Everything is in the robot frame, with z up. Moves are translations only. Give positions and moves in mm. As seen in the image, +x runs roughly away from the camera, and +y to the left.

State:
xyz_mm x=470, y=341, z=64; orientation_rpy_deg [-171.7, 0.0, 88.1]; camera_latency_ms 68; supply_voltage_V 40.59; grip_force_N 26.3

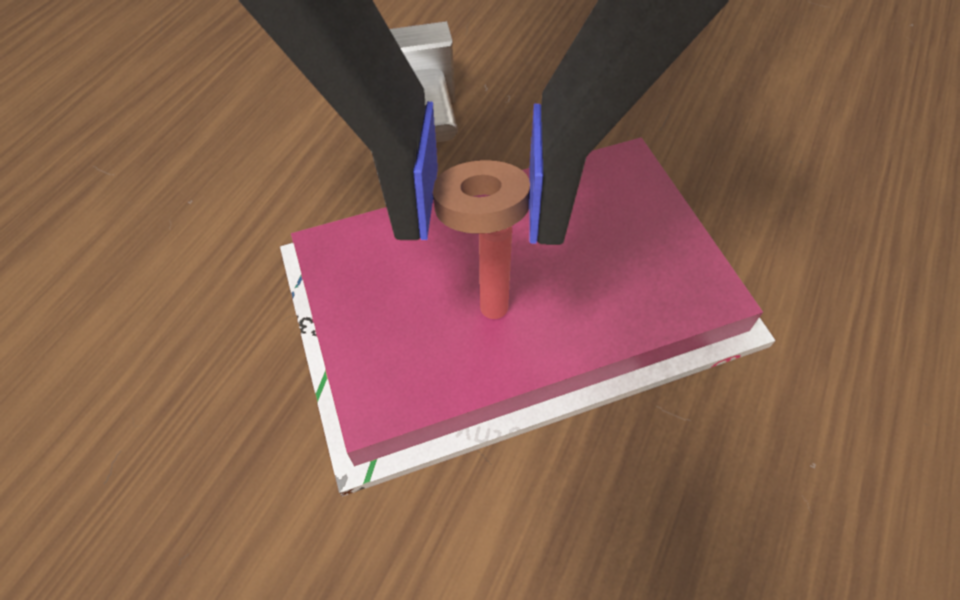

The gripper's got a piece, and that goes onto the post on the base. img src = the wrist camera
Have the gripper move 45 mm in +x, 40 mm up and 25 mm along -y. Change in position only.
x=45, y=-25, z=40
